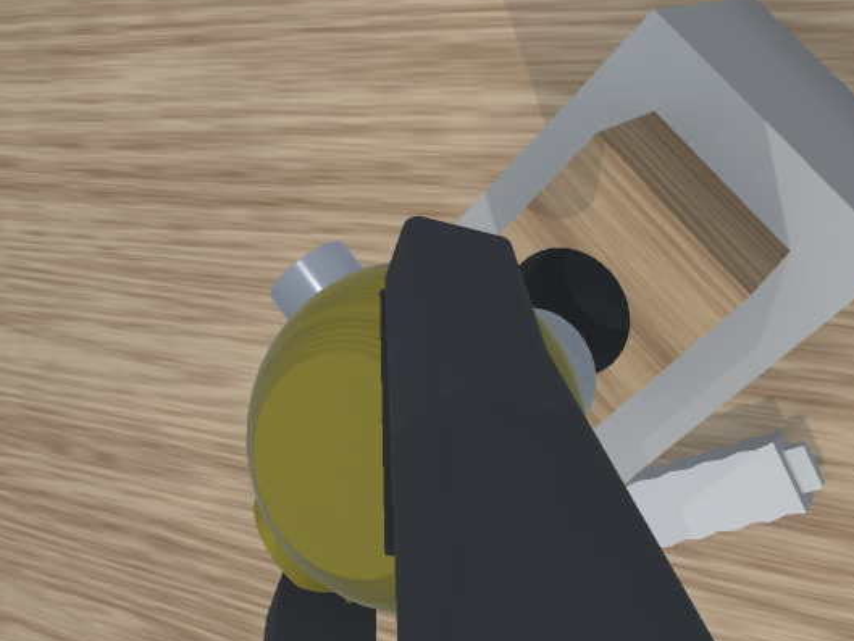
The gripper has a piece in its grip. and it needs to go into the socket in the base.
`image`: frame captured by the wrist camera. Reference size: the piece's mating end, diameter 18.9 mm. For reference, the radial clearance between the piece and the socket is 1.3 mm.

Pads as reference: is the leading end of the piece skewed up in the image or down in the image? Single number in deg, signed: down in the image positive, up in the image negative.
+13
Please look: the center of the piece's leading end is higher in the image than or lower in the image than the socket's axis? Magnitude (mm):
lower, 2.3 mm
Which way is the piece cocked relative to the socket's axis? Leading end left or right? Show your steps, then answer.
Leading end at (544, 368)
50 mm back along its center line: (373, 453)
If it were straight, that would be at (354, 521)
The difference has a component of 17.0 px right
At about 8.37 px/mm, that's 17.0 / 8.37 = 2.0 mm
Its back end leans asin(2.0 / 50) = 2° that way, so its leading end points left
So: left
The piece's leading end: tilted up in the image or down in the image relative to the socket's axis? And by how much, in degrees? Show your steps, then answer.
Leading end at (544, 368)
50 mm back along its center line: (373, 453)
If it were straight, that would be at (354, 521)
The difference has a component of 69.8 px up in the image
At about 8.87 px/mm, that's 69.8 / 8.87 = 7.9 mm
Its back end leans asin(7.9 / 50) = 9° that way, so its leading end points down in the image
So: down, 9°
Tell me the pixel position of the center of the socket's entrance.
(565, 312)
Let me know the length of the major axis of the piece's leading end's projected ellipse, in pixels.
97 px
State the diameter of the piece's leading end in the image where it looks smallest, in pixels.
87 px
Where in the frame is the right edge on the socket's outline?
(630, 323)
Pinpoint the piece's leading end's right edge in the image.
(590, 376)
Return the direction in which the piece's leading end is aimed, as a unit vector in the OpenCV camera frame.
[0.44, -0.02, 0.90]
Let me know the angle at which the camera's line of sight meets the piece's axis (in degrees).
23°
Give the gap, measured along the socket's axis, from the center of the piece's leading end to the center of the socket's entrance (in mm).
18.6 mm
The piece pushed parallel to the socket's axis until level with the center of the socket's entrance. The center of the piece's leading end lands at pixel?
(591, 330)
